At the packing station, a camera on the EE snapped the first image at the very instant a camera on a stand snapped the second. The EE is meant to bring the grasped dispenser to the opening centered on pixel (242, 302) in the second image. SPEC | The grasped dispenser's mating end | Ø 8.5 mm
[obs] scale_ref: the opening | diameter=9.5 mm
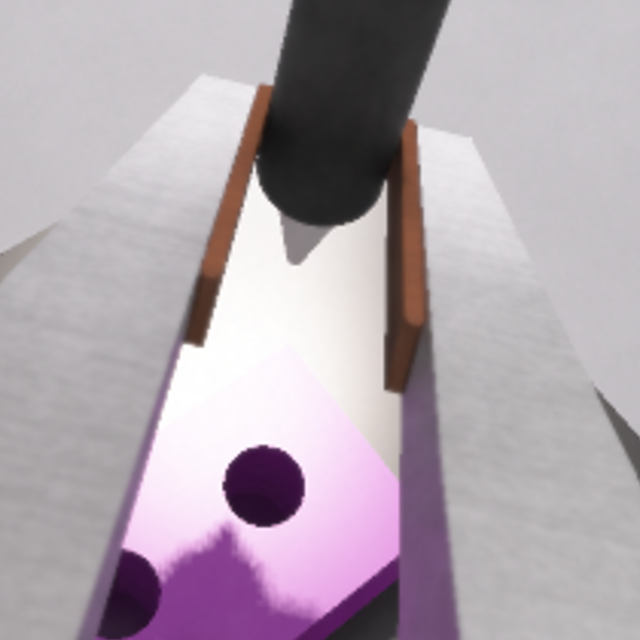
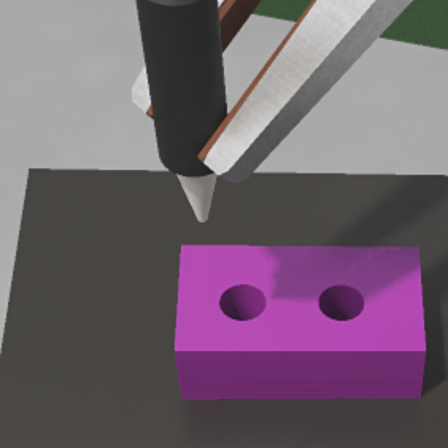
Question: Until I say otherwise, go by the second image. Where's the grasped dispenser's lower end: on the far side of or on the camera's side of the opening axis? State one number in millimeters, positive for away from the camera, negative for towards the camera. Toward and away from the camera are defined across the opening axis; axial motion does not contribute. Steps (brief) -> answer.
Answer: The second image: lower end at [202, 218], opening at [242, 302]
The first image: lower end at [294, 258], opening at [264, 485]
Let g be the gap along the axis, d the offset away from the second image's camera, and s the offset to the right in the second image
s ≈ -6.1 mm
In the second image it looks 15.3 mm out along the axis: 0.63 g + 0.78 d + 0.01 s = 15.3
In the first image it looks 21.4 mm out along the axis: 0.36 g - 0.45 d - 0.82 s = 21.4
Solving: g = 34.9 mm, d = -8.5 mm
Answer: -8.5

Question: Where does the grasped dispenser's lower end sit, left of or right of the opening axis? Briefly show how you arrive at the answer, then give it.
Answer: Lower end at [202, 218], opening at [242, 302]
Gap along the axis ≈ 35.2 mm
Pushed straight in, it lands at [215, 337]
Its miss has a component of 30.5 px left
Scale that way ≈ 5.01 px/mm
Offset = 30.5 / 5.01 = 6.1 mm
Answer: left

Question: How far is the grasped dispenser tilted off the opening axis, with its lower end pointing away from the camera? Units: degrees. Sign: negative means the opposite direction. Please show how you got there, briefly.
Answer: If it were straight, the grasped dispenser would be seen about 42° from end-on
It's seen about 42° from end-on
Its back end leans 42 - 42 = 0°
Answer: 0

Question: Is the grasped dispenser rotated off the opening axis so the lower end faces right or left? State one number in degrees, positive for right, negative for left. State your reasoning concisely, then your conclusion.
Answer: Lower end at [202, 218]
30 mm back along its center line: [187, 91]
If it were straight, that would be at [189, 91]
The difference has a component of 1.3 px left
At about 6.38 px/mm, that's 1.3 / 6.38 = 0.2 mm
Its back end leans asin(0.2 / 30) = 0° that way
Answer: 0
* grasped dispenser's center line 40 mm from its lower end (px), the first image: [365, 14]
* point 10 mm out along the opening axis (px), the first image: [275, 452]
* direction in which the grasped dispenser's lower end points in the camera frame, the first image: [-0.18, 0.62, 0.76]
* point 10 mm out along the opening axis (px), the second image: [240, 271]
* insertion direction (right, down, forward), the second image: [-0.11, 0.56, 0.82]
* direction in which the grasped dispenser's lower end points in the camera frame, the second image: [-0.10, 0.56, 0.82]
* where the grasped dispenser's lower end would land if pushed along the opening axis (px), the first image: [254, 399]
